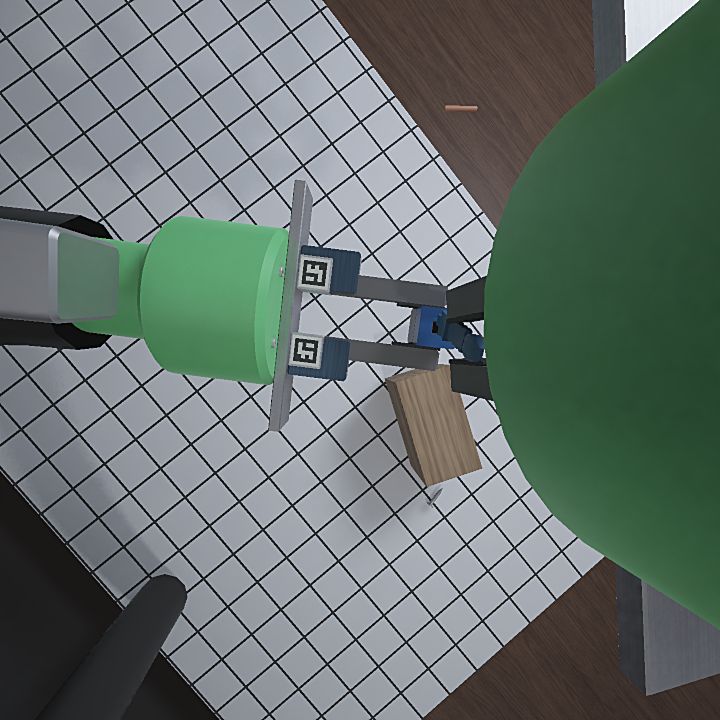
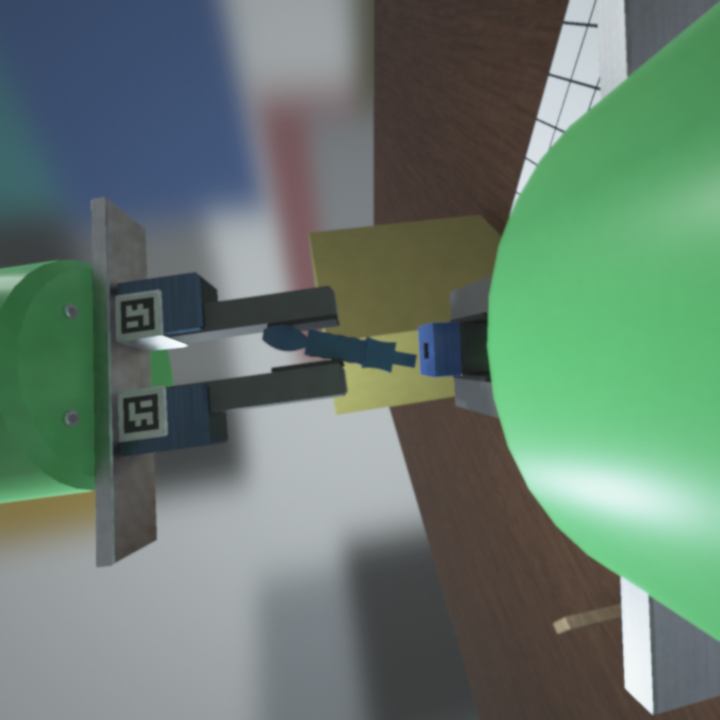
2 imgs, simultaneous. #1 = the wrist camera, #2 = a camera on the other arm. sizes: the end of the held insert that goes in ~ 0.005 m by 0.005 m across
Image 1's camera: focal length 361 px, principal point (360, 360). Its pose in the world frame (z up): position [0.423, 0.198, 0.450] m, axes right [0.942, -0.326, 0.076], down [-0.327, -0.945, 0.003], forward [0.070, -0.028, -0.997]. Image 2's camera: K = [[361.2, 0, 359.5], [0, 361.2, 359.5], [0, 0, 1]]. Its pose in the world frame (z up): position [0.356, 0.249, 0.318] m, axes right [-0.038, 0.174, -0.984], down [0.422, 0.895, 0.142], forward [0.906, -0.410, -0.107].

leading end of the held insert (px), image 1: (442, 319)
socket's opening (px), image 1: (438, 327)
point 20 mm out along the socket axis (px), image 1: (451, 327)
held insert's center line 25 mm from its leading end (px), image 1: (455, 332)
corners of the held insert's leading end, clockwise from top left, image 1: (438, 313), (448, 315), (446, 325), (435, 324)
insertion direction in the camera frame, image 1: [-0.07, -0.09, 0.99]
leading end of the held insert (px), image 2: (414, 361)
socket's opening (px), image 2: (426, 350)
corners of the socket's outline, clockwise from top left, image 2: (423, 343), (428, 342), (428, 358), (424, 358)
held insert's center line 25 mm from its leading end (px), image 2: (348, 349)
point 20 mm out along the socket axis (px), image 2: (373, 353)
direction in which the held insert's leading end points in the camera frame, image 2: [0.98, 0.17, 0.14]
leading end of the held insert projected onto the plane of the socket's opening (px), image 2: (426, 360)
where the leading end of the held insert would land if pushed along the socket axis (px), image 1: (439, 320)
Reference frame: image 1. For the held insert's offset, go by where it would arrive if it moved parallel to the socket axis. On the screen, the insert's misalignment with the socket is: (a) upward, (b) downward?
(a) upward
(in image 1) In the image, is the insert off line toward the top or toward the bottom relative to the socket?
Toward the top
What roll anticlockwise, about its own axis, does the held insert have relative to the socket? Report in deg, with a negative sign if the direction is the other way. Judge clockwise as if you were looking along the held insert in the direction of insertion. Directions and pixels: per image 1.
-1
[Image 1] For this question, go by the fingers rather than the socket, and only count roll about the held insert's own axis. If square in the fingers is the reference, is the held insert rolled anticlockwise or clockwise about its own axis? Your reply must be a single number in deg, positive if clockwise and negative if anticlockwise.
12
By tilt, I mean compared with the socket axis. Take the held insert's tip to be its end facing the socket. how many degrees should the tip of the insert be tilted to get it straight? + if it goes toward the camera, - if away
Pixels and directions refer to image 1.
+4°
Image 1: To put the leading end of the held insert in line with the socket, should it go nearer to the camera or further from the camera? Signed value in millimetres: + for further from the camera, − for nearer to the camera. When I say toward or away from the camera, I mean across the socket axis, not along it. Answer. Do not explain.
-0.4
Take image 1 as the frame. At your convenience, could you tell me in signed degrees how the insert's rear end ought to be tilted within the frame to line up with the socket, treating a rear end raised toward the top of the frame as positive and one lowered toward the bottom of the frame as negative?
+12°
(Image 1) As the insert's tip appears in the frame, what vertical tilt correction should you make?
Tip tilted down
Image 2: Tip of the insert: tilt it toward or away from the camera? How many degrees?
Toward, 2°
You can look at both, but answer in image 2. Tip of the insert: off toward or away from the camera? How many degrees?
Away, 2°
